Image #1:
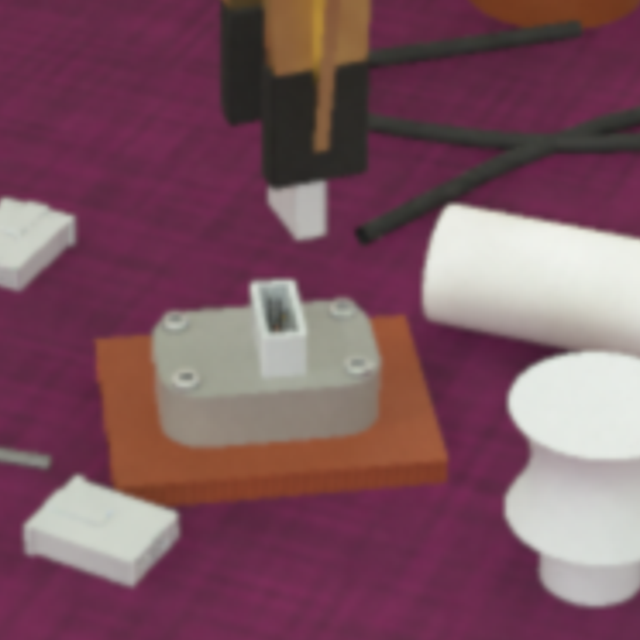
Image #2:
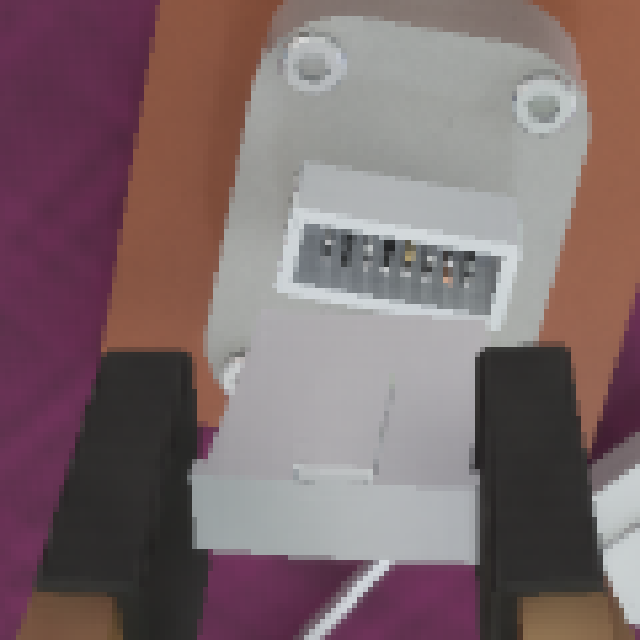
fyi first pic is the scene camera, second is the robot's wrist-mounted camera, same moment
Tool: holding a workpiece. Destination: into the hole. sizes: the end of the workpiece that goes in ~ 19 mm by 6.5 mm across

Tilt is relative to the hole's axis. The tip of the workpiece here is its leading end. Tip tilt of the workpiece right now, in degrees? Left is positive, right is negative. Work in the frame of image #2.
-4°
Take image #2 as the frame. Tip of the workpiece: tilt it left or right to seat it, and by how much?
Left by 4°
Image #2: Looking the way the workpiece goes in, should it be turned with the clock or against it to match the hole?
With it
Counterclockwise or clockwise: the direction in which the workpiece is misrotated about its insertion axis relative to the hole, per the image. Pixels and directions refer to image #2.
counterclockwise
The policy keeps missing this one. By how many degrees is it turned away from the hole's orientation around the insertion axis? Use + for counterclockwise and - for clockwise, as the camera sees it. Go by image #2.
12°
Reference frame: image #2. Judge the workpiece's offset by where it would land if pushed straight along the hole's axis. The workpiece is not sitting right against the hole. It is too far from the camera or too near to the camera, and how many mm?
Too near to the camera, by 5 mm.
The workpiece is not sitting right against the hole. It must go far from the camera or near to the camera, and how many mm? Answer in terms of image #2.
Far from the camera, by 5 mm.
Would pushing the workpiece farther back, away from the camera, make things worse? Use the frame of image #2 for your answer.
No
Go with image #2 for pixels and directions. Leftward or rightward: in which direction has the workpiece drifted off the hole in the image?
Leftward
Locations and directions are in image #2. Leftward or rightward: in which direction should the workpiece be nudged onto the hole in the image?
Rightward
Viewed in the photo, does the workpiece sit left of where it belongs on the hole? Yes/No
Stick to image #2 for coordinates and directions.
Yes
